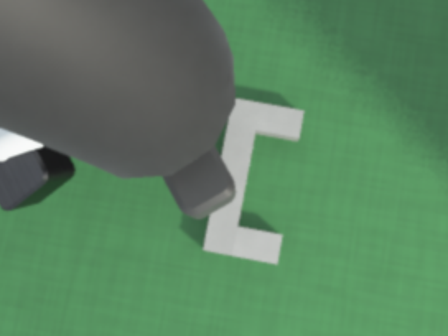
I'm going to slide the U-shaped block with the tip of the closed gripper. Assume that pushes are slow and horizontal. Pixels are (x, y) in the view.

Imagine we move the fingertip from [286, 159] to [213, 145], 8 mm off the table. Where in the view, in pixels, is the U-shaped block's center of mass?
[245, 178]

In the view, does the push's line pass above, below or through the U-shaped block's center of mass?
Above it

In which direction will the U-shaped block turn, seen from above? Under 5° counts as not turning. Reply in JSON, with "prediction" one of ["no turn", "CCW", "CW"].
{"prediction": "CCW"}
